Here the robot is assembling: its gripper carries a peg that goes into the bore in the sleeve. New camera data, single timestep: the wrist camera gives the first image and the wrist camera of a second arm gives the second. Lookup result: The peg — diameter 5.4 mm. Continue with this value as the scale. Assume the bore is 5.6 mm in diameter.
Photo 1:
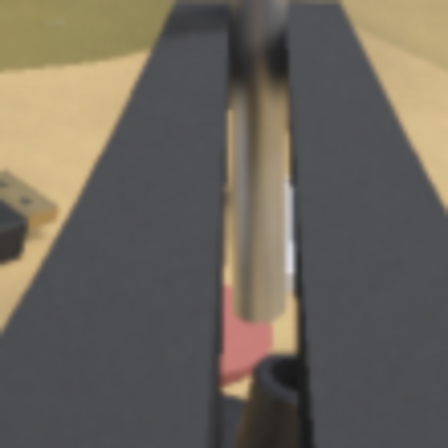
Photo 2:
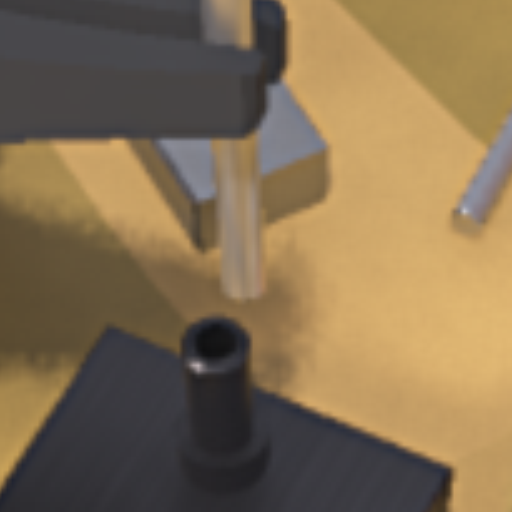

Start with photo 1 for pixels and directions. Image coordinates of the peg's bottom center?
[259, 310]
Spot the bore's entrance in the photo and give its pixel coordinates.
[297, 375]
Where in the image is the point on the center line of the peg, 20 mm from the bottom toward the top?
[258, 130]
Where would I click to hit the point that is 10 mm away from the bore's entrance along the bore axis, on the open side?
[320, 285]
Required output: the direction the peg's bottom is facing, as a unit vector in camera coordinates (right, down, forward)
[-0.02, 0.93, 0.37]
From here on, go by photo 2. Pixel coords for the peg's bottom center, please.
[244, 288]
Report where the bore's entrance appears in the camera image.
[215, 342]
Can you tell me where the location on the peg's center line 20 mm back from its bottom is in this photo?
[234, 134]
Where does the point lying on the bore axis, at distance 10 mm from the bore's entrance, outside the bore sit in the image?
[211, 285]
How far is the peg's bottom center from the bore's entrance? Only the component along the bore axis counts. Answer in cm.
0.48 cm
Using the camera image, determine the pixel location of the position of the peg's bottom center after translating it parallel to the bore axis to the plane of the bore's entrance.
[245, 315]
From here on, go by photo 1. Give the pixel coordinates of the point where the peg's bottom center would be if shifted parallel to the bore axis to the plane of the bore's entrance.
[248, 352]
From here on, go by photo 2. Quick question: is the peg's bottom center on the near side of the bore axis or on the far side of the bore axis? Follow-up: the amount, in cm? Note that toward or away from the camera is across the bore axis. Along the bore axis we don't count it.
0.38 cm to the far side
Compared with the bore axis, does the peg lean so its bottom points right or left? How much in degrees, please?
1° right
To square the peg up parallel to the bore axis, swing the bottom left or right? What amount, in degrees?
1° left
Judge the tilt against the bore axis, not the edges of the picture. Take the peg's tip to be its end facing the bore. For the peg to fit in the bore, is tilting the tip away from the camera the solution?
Yes
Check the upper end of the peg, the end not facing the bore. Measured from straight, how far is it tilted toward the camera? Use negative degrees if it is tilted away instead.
-14°
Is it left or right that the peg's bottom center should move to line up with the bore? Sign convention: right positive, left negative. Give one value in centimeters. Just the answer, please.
-0.39
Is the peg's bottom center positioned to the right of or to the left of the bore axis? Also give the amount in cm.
0.39 cm right
